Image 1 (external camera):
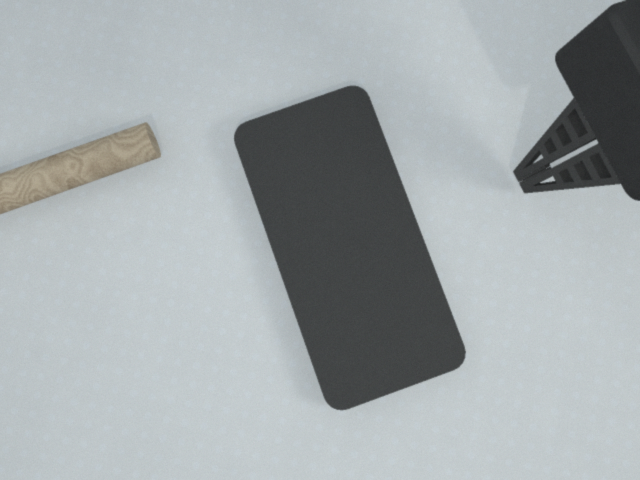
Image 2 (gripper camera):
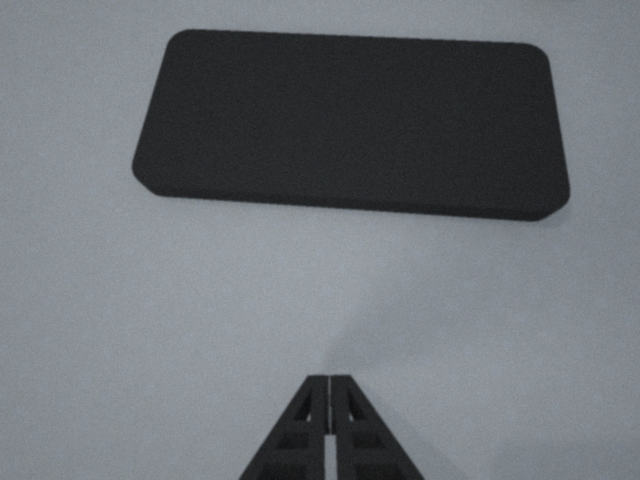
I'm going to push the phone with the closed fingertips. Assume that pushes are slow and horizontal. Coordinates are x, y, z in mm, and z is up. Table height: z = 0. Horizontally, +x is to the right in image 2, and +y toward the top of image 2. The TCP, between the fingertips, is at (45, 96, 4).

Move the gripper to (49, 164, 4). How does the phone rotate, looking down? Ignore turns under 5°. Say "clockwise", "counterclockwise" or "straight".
straight

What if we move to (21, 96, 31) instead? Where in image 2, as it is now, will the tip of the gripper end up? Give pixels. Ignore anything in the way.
(207, 392)

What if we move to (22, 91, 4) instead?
(244, 401)
